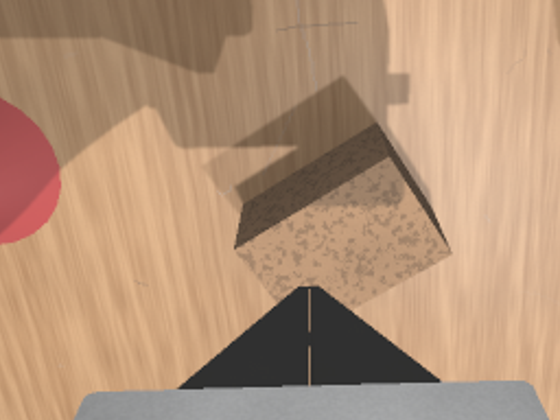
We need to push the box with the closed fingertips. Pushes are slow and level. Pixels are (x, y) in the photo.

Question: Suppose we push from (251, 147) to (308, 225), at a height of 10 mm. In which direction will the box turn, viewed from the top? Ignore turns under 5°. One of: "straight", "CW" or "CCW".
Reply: CCW
